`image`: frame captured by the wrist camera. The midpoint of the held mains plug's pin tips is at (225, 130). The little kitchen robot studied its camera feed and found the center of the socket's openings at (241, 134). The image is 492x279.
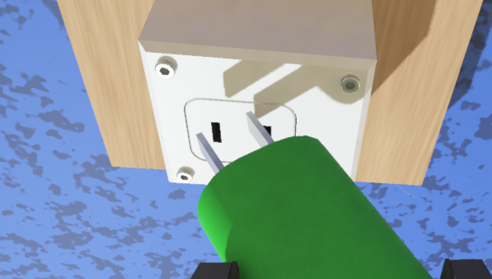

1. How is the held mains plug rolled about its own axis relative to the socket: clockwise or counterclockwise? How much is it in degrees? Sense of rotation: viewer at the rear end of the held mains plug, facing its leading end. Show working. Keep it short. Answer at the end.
Across its leading end, its midline runs from (197, 142) to (252, 118)
Matched to the socket, that would run from (197, 140) to (252, 121)
So it's rolled about 6° counterclockwise
Final answer: 6° counterclockwise
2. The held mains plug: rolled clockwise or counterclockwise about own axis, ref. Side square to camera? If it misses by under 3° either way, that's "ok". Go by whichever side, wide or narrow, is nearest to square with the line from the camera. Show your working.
Across its leading end, its midline runs from (197, 142) to (252, 118)
Square to the camera, that would run from (200, 147) to (250, 114)
So it's rolled about 15° clockwise
Final answer: clockwise
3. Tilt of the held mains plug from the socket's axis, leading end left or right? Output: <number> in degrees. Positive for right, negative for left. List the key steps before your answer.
Leading end at (225, 130)
30 mm back along its center line: (288, 220)
If it were straight, that would be at (205, 232)
The difference has a component of 80.0 px right
At about 4.93 px/mm, that's 80.0 / 4.93 = 16.2 mm
Its rear end leans asin(16.2 / 30) = 33° that way, so its leading end points left
Final answer: -33
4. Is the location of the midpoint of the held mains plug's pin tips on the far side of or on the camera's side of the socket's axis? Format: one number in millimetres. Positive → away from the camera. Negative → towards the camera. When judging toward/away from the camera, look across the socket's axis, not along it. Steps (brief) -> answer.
Leading end at (225, 130), socket at (241, 134)
Gap along the axis ≈ 5.5 mm
Pushed straight in, it lands at (228, 115)
Its miss has a component of 16.1 px towards the camera
Scale that way ≈ 2.94 px/mm
Offset = 16.1 / 2.94 = 5.5 mm
Final answer: -5.5
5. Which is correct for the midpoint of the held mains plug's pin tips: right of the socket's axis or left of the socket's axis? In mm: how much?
4.0 mm left
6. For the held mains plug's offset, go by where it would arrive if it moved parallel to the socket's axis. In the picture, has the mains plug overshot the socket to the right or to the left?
It has overshot to the left.
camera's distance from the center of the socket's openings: 13.6 cm
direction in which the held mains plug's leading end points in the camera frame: [-0.55, -0.69, 0.47]
